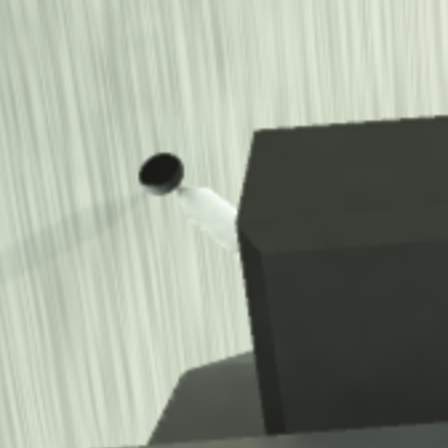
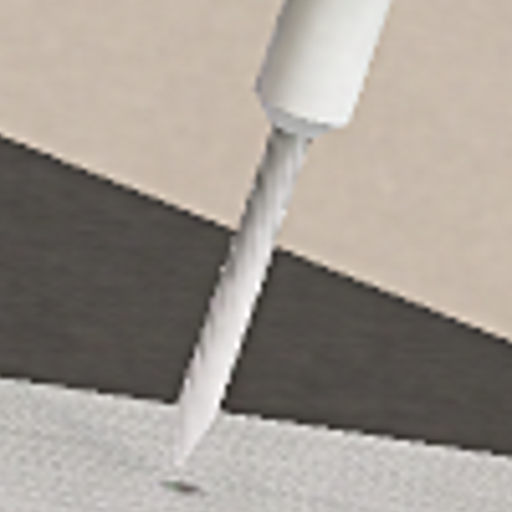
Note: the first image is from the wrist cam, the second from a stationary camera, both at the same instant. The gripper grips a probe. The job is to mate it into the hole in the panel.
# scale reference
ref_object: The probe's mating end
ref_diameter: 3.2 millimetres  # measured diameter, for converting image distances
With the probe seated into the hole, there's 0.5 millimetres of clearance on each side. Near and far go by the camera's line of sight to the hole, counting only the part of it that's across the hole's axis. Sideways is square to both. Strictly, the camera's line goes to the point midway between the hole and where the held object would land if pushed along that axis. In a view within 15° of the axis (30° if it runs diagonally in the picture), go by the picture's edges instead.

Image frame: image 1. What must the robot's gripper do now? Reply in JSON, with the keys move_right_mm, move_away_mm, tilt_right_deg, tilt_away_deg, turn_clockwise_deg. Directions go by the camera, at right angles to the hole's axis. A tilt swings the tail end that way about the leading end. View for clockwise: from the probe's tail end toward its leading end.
{"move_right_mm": -0.5, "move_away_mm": -1.0, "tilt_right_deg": -8, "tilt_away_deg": 3, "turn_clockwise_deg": 0}
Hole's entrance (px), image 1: (161, 174)
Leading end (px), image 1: (178, 188)
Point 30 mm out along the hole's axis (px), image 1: (275, 338)
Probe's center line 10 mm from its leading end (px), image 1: (224, 224)
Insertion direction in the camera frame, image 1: [-0.43, -0.50, 0.75]
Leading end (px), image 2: (177, 465)
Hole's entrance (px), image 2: (180, 487)
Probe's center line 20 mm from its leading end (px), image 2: (256, 234)
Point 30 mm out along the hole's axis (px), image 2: (251, 120)
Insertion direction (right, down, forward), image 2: [-0.21, 0.95, 0.21]
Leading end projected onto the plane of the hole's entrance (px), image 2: (172, 489)
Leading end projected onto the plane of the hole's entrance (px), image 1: (172, 179)
